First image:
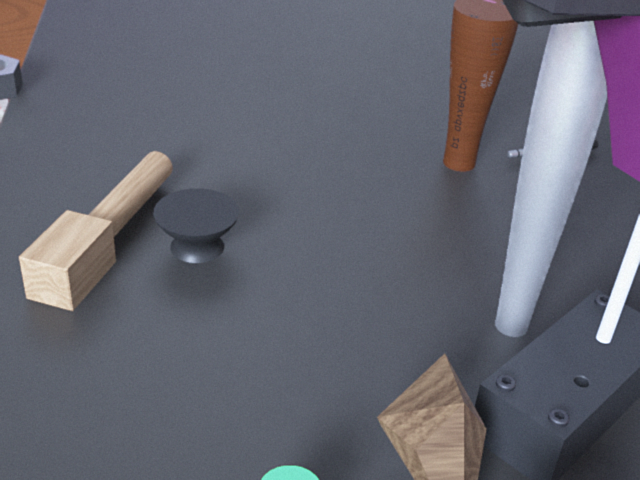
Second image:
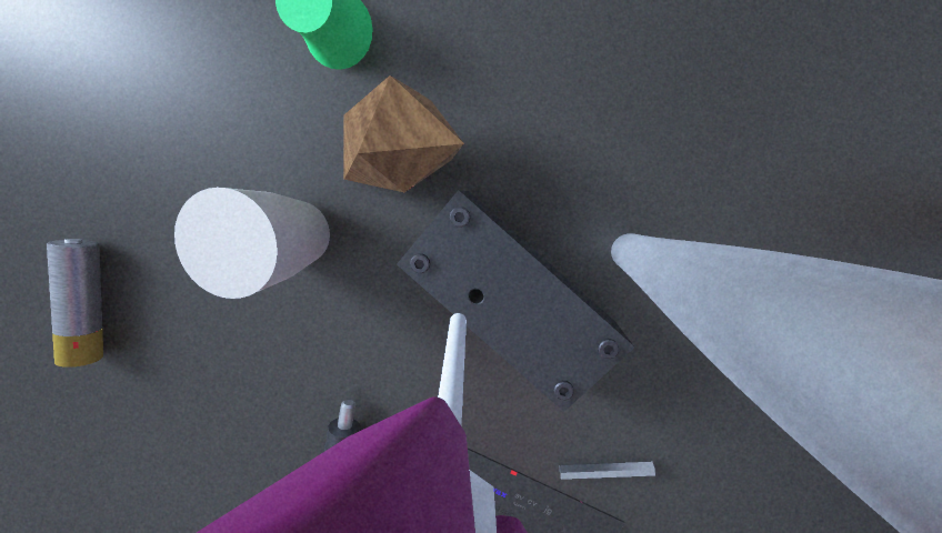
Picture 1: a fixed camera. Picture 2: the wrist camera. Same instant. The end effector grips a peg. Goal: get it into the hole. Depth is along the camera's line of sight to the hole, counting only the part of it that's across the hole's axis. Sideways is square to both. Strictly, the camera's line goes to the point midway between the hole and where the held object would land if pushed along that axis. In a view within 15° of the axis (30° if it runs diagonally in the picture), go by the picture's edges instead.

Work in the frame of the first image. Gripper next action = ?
Tilt the peg's back end 8° nearer to the camera, pivoting on its tip. Shift the peg 1.9 mm to the left and 1.6 mm further from the camera. Then slide it straight in.
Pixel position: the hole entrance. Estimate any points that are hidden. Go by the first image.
(581, 381)
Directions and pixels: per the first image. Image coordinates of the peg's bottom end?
(603, 338)
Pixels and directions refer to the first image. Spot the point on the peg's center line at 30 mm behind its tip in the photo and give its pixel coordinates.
(635, 250)
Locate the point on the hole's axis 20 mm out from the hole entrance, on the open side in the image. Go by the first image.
(598, 333)
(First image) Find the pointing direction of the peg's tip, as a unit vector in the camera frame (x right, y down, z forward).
[-0.13, 0.87, 0.48]
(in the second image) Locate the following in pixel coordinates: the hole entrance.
(476, 296)
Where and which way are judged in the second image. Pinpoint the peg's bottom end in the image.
(458, 320)
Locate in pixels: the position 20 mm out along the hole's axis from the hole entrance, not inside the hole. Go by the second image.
(467, 317)
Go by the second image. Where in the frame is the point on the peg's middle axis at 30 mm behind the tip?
(451, 385)
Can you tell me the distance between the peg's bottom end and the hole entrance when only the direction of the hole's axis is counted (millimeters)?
19.9 mm
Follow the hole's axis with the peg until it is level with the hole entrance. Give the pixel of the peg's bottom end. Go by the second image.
(468, 299)
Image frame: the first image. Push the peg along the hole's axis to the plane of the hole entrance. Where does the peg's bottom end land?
(586, 386)
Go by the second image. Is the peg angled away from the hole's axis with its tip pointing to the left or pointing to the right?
left
